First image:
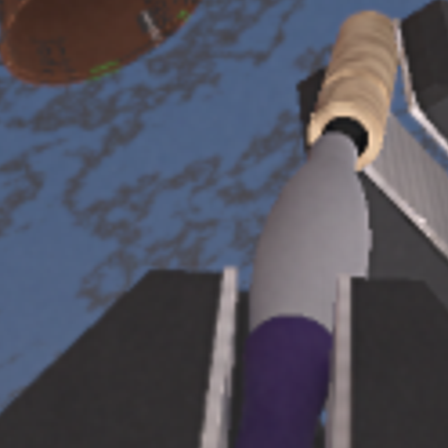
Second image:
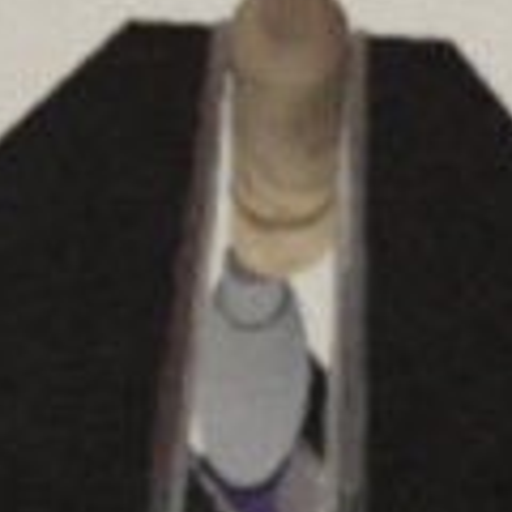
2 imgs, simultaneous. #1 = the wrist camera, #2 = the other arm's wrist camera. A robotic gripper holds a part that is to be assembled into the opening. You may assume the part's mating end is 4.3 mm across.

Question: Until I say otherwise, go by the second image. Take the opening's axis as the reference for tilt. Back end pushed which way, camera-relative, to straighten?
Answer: Away from the camera.

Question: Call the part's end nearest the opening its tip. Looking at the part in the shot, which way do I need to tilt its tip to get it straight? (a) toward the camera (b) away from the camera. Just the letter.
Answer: a

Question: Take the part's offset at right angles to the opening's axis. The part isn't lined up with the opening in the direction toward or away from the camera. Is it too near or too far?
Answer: Too far

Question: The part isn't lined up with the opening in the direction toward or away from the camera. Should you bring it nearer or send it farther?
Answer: Nearer

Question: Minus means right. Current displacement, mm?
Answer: 2 mm

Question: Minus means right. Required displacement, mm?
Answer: -2 mm
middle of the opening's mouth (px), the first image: (344, 138)
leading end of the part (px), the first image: (333, 153)
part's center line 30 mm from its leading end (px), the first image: (290, 367)
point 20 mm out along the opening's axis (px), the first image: (315, 252)
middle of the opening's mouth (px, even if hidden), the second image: (282, 226)
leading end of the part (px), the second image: (254, 256)
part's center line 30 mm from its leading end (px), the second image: (246, 455)
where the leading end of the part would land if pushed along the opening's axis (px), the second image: (255, 186)
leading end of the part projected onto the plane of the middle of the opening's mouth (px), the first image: (346, 106)
